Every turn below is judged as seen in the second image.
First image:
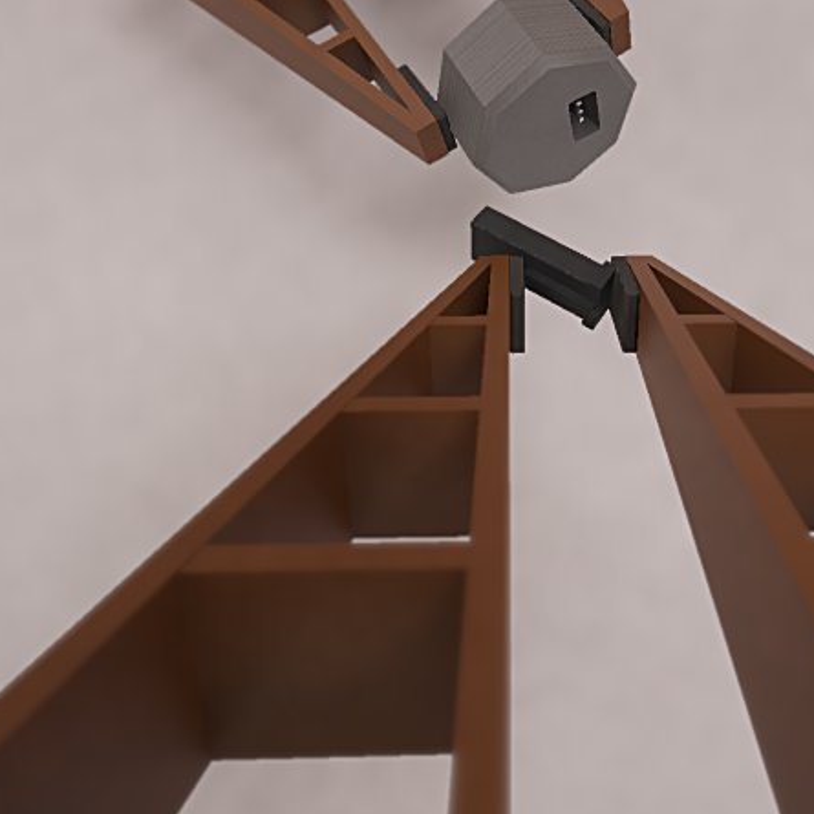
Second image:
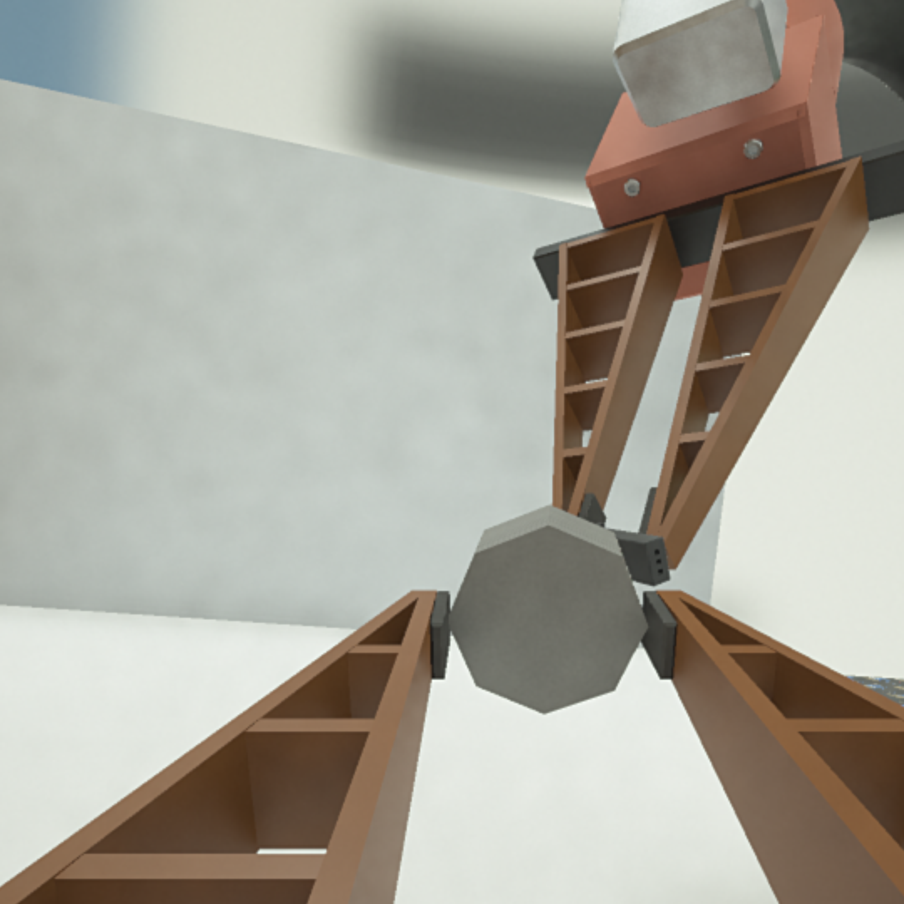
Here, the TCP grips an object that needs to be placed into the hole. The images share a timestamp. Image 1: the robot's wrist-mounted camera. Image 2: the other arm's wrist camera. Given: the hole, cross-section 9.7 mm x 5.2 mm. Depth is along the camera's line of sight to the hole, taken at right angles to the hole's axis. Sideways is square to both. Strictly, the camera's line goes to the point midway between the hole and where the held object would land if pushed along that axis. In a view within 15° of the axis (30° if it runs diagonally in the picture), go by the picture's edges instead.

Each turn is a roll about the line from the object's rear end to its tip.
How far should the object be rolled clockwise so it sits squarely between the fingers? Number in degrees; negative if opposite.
+3
